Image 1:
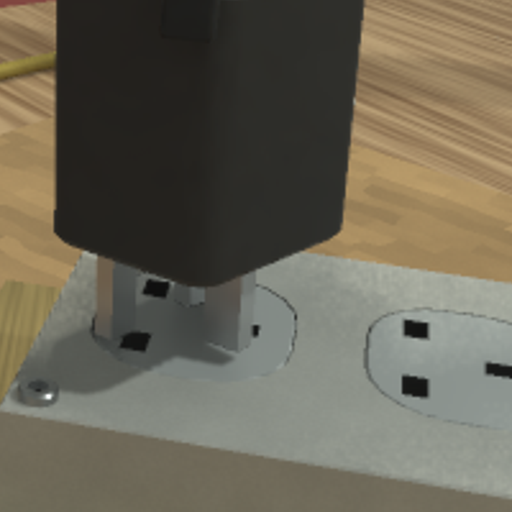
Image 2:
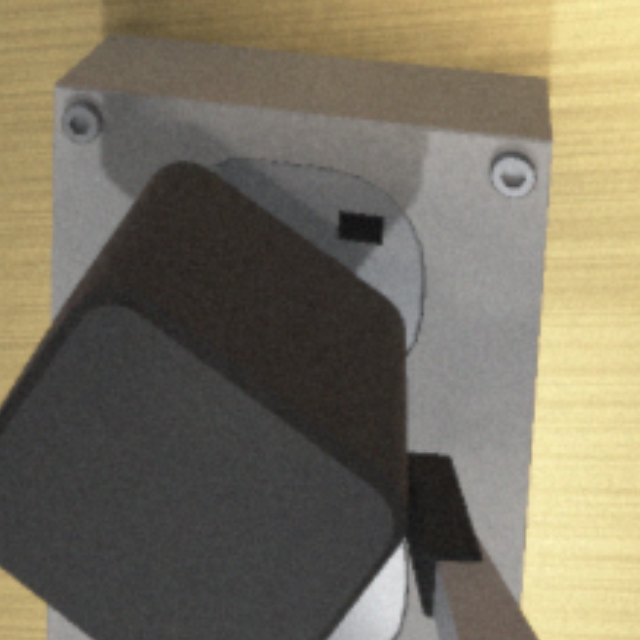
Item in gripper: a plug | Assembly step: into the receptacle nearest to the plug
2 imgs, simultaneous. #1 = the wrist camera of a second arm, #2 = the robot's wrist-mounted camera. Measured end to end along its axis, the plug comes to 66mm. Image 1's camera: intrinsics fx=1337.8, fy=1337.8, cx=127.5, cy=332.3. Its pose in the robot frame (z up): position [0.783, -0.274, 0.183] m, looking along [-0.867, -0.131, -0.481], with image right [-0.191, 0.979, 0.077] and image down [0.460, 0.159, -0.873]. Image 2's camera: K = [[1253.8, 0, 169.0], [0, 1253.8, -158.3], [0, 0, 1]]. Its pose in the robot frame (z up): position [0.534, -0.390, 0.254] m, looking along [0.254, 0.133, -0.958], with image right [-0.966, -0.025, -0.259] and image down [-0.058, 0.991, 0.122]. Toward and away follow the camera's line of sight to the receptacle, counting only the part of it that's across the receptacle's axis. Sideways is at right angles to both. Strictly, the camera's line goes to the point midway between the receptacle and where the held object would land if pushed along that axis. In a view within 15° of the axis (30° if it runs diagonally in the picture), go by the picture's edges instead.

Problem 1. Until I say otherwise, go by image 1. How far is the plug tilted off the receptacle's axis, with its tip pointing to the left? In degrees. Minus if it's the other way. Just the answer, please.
-3
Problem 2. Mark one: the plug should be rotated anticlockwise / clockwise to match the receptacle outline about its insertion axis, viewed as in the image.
anticlockwise
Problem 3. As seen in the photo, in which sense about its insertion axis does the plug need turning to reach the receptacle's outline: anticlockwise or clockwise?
anticlockwise
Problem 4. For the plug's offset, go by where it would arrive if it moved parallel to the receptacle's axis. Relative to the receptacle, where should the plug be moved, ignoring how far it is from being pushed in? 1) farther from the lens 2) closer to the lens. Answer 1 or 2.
1
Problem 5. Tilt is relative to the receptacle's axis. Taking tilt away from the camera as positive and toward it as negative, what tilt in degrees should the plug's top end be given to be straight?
-5°
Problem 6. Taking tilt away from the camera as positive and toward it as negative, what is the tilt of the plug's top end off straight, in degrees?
+5°
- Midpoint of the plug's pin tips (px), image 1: (194,332)
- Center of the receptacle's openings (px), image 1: (196,321)
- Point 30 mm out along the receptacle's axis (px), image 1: (213,172)
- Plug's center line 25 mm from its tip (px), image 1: (201,201)
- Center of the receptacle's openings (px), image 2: (289,274)
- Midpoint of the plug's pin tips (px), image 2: (243,275)
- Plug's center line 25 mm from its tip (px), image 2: (221,347)
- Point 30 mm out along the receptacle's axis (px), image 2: (252,373)
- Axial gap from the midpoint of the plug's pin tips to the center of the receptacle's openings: 2 mm
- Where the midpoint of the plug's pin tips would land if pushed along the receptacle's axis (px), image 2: (245,271)
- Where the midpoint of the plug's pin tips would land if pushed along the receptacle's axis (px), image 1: (193,339)
